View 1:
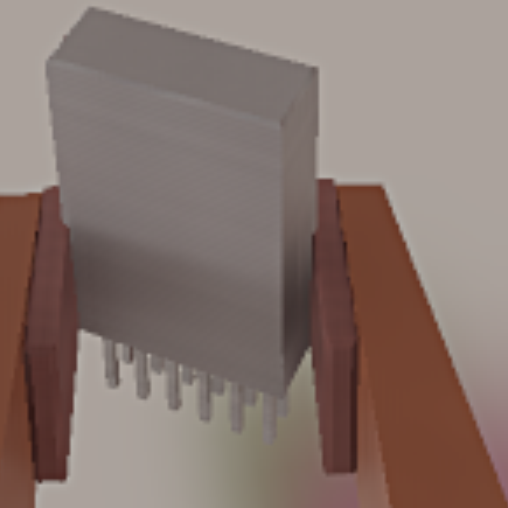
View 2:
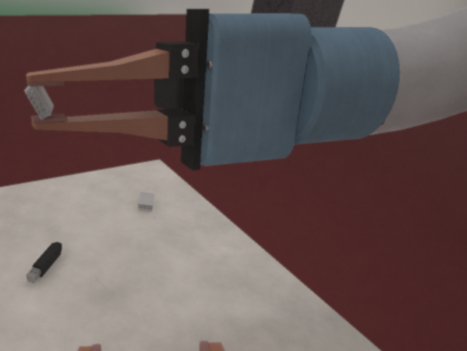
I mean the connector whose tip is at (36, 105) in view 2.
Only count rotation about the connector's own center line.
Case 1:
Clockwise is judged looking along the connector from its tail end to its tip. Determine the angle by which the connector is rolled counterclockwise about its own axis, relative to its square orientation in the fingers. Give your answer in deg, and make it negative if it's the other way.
-25
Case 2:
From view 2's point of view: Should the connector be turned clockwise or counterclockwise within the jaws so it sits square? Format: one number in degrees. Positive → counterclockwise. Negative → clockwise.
-25
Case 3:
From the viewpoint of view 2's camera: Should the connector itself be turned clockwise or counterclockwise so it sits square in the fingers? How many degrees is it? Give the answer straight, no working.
Clockwise, 25°
